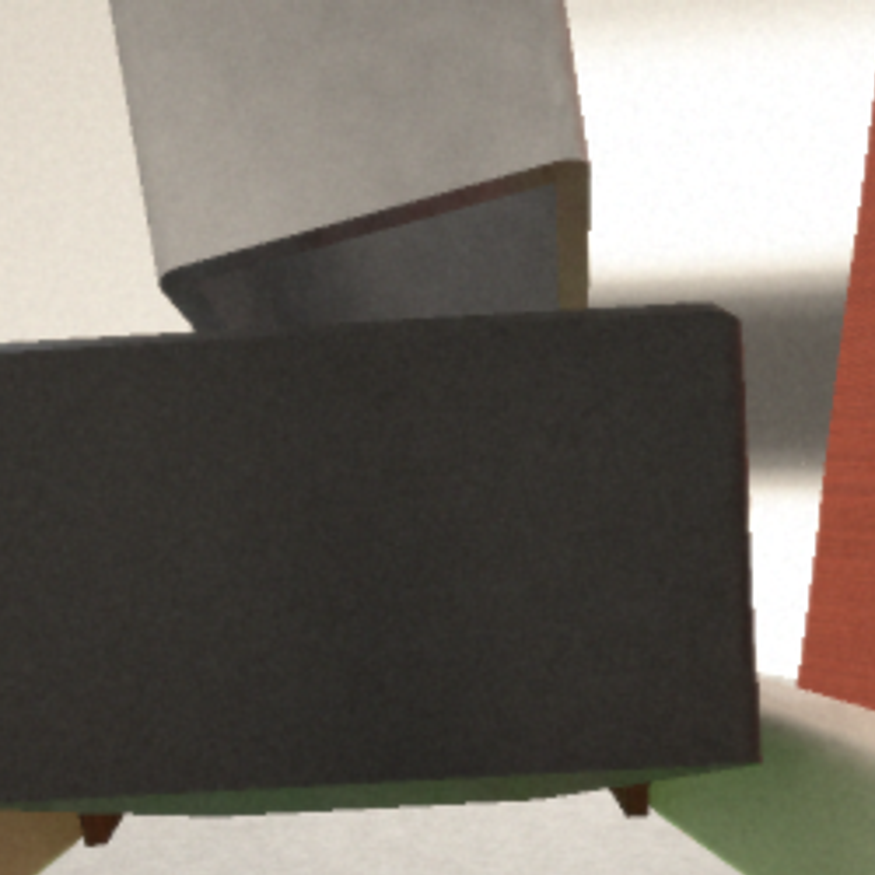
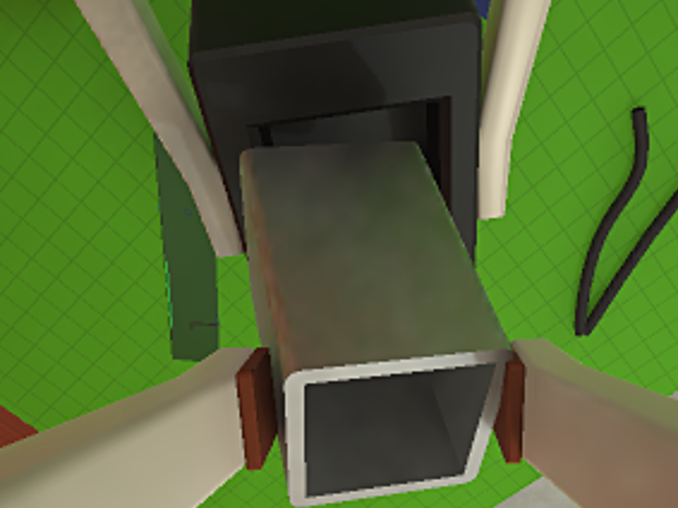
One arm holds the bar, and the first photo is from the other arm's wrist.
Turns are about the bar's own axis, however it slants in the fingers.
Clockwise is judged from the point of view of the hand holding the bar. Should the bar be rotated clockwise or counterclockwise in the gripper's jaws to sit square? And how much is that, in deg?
Counterclockwise, 7°

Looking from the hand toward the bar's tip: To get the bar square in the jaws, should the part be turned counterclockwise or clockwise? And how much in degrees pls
Counterclockwise, 7°

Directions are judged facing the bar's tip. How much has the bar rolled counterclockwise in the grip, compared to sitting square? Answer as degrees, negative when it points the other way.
7
